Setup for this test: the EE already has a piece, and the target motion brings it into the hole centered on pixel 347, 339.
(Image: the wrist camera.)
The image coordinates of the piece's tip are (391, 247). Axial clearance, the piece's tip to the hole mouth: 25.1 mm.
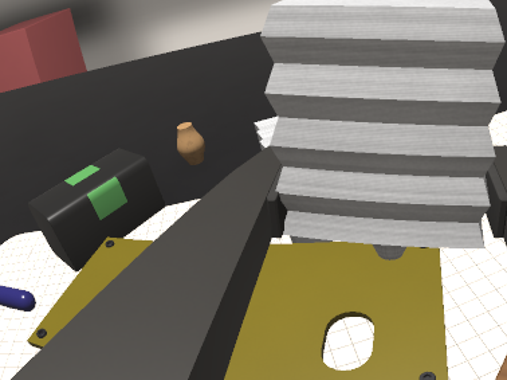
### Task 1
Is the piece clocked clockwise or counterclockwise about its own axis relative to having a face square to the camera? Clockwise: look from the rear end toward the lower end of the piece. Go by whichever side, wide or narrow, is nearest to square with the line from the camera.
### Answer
clockwise
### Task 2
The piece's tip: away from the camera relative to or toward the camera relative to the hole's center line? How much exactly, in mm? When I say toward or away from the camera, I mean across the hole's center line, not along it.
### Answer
away, 10 mm
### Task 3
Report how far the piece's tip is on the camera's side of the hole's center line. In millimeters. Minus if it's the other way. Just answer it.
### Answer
-10
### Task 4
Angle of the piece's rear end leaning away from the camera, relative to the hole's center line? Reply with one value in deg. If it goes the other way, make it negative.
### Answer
1
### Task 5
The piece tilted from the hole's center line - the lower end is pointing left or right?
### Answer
left
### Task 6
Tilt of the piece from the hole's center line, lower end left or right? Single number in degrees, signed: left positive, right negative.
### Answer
9
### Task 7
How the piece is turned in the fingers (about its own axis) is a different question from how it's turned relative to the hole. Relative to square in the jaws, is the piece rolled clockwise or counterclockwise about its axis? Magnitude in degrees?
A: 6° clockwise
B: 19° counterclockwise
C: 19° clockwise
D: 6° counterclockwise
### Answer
A
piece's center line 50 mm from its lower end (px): (391, 86)
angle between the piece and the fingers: 90°
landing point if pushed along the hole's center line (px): (402, 302)
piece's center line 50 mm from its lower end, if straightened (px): (361, 91)
